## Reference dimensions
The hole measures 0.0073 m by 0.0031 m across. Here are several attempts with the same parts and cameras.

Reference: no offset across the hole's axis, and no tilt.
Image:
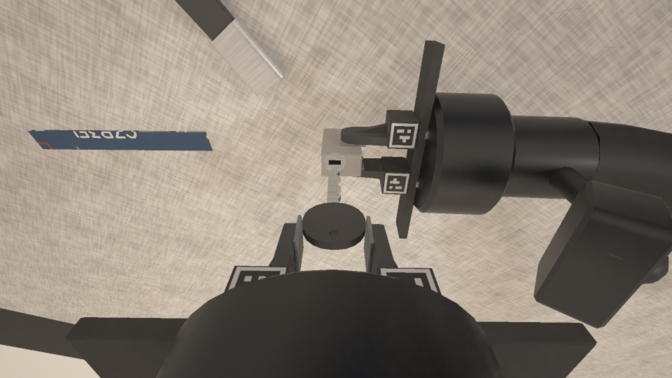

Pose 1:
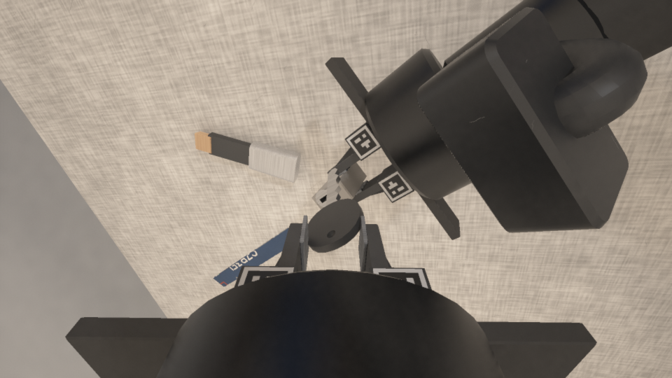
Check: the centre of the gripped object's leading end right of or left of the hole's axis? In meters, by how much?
Right, 0.010 m
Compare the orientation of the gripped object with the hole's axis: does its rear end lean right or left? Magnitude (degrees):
Right, 17°
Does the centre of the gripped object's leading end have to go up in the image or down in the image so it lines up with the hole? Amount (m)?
Down, 0.024 m
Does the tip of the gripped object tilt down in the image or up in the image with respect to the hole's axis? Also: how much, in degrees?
Up, 9°
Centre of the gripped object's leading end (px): (334, 170)
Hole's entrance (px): (324, 198)

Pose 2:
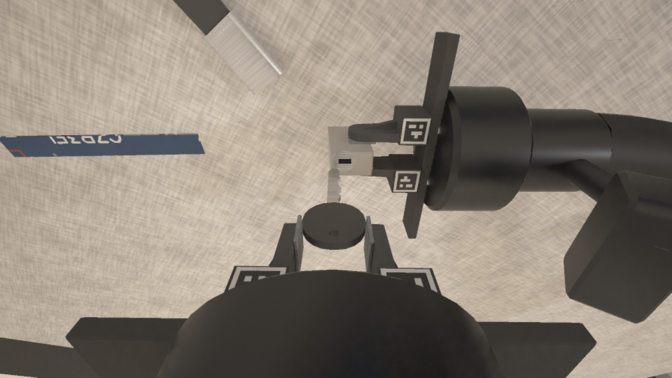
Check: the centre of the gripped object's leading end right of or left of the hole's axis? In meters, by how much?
Left, 0.006 m
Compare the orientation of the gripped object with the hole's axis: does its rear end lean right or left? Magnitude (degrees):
Left, 4°
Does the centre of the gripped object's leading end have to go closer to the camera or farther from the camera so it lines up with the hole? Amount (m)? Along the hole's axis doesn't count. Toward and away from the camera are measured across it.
Closer, 0.004 m
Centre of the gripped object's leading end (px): (334, 170)
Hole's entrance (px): (344, 161)

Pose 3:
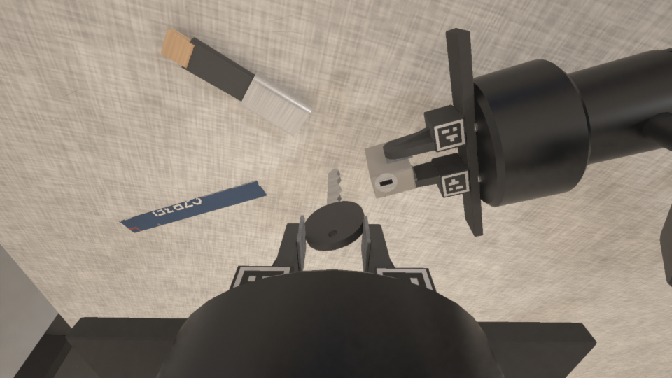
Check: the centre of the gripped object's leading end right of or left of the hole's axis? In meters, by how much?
Left, 0.028 m
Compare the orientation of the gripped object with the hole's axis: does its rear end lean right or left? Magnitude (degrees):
0°
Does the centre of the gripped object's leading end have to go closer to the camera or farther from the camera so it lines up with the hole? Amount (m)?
Farther, 0.013 m
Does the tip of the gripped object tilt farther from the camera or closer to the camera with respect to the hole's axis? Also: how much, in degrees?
0°
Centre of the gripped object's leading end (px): (335, 171)
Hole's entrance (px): (386, 182)

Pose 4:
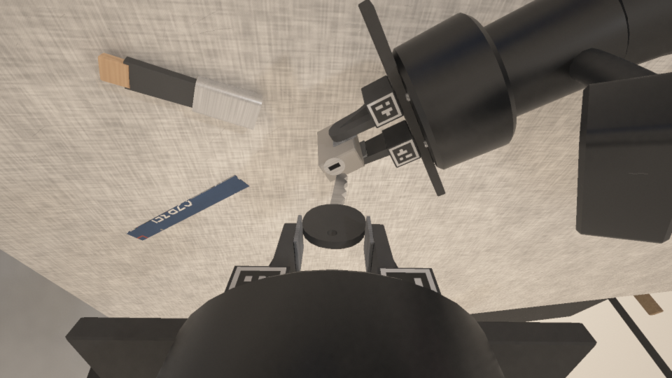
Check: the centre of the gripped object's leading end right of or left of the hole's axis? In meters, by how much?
Right, 0.004 m
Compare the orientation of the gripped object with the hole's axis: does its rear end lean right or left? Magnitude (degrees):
Left, 8°
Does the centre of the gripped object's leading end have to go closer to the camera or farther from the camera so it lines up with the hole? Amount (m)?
Farther, 0.001 m
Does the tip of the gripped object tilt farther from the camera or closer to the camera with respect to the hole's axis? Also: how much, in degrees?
Farther, 12°
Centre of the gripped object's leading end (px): (343, 175)
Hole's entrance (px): (334, 166)

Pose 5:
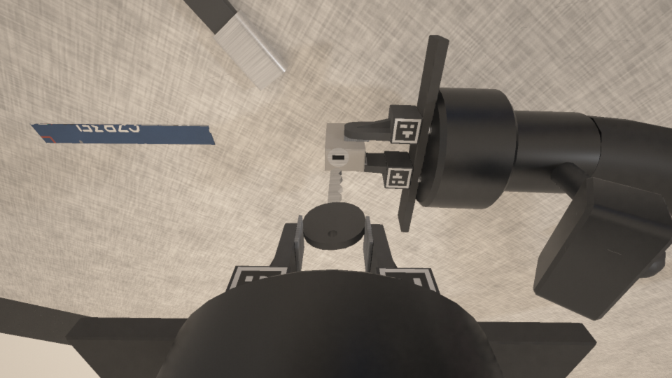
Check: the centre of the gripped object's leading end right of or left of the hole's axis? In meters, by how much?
Left, 0.001 m
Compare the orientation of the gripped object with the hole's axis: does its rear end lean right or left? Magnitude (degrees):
Left, 2°
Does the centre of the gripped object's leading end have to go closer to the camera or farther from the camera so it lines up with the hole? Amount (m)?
Closer, 0.001 m
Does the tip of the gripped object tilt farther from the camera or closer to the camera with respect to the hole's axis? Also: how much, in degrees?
Farther, 1°
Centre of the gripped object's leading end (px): (336, 170)
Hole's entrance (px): (338, 157)

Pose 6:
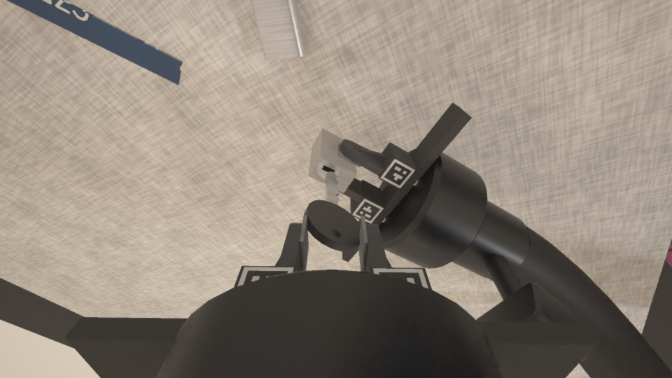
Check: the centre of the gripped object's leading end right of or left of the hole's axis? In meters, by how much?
Right, 0.002 m
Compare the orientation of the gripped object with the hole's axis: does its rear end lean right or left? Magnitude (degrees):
Right, 1°
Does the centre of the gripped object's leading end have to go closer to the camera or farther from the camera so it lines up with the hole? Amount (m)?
Closer, 0.002 m
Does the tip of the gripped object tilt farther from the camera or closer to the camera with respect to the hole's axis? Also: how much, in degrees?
Farther, 3°
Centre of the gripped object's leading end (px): (331, 173)
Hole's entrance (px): (328, 169)

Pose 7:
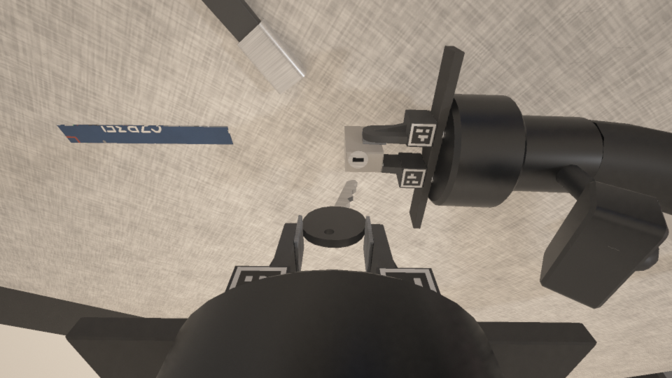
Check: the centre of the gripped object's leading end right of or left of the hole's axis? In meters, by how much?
Left, 0.004 m
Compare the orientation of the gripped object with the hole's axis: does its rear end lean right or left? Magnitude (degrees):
Left, 12°
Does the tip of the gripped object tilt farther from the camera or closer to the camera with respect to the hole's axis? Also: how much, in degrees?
Farther, 12°
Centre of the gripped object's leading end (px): (353, 182)
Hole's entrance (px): (358, 159)
